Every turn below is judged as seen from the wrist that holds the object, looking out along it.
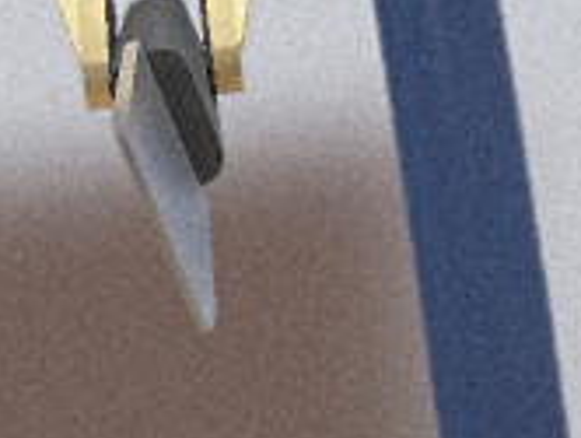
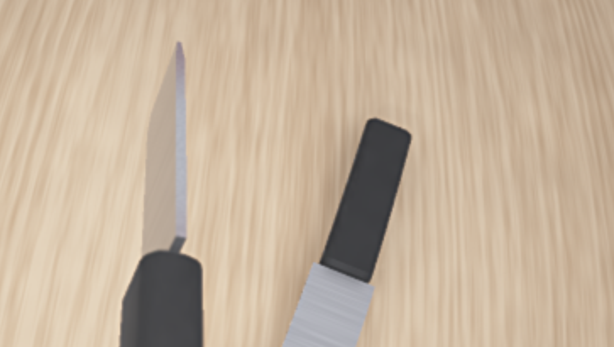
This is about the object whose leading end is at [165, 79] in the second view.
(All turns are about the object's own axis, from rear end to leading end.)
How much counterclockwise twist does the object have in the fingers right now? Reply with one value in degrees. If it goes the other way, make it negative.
-15.7
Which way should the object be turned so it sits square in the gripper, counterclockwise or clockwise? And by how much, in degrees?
Counterclockwise, 15.7 degrees
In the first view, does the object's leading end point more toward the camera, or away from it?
Toward
